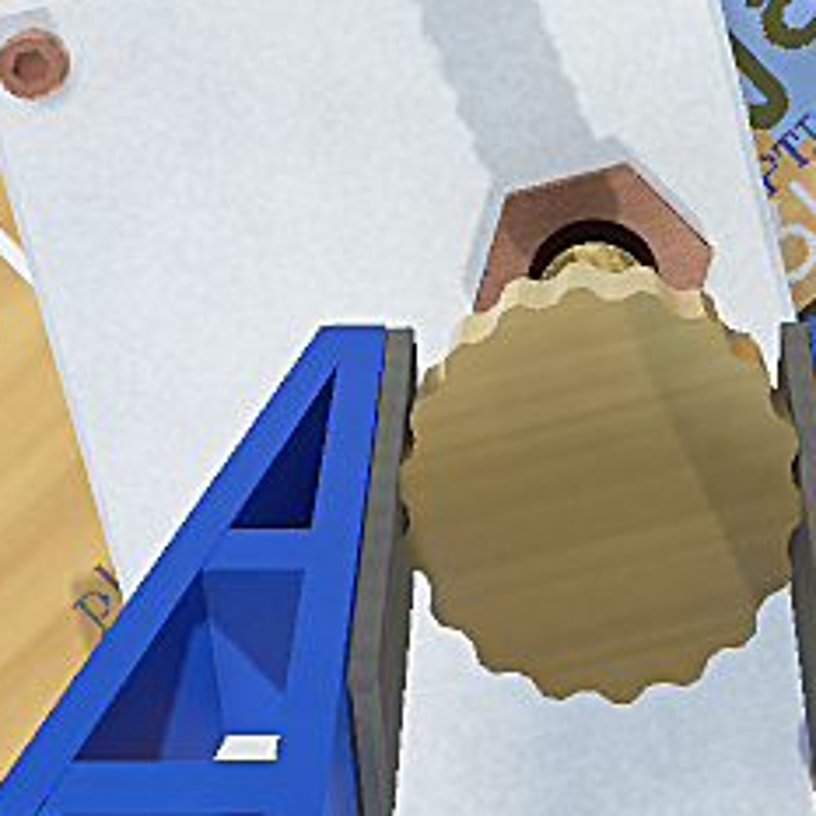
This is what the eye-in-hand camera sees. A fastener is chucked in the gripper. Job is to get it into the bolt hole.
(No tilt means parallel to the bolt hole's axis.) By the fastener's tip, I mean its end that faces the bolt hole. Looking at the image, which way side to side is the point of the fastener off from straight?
Right
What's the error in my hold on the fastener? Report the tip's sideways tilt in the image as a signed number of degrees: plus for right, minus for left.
2.2°
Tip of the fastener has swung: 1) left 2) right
2
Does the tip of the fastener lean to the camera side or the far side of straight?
It leans to the far side, by 8.6°.
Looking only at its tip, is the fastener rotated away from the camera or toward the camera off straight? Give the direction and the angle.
Away from the camera, 8.6°
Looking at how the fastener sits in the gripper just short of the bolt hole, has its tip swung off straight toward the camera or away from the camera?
Its tip has swung 8.6° away from the camera.
